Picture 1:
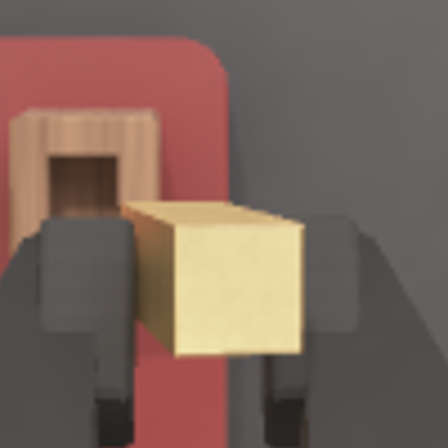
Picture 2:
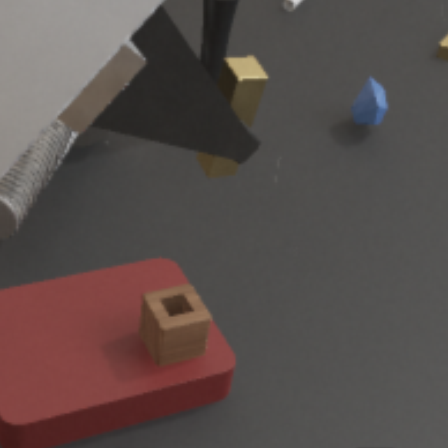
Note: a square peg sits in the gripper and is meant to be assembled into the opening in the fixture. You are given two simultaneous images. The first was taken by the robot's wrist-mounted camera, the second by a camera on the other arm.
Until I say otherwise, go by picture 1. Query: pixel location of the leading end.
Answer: [170, 252]
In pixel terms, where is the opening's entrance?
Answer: [83, 190]
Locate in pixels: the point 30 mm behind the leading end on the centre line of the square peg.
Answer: [236, 288]
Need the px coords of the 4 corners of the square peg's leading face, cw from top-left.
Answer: [119, 202], [220, 201], [220, 302], [120, 303]
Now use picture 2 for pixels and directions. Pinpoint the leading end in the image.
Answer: [215, 167]
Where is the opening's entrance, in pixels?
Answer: [176, 305]
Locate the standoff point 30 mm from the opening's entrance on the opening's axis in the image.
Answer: [187, 227]
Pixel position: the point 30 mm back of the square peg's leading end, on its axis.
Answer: [245, 71]
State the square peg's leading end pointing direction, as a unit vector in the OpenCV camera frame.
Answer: [-0.23, 0.67, 0.70]
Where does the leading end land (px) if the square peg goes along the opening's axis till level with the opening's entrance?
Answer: [191, 327]
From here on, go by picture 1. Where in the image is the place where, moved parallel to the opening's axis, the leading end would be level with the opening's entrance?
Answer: [174, 186]
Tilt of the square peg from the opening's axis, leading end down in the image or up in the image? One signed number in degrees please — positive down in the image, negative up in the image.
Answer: 3
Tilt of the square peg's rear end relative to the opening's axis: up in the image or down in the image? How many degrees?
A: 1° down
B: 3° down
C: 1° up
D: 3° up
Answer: D
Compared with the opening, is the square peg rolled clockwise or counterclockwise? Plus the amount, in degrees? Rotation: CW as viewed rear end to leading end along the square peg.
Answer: 0°
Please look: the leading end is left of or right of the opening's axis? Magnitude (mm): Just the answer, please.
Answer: right, 10 mm
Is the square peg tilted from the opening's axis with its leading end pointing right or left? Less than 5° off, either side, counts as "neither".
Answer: left
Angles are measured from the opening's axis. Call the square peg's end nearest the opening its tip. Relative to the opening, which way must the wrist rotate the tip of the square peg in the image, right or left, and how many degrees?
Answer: Right, 8 degrees
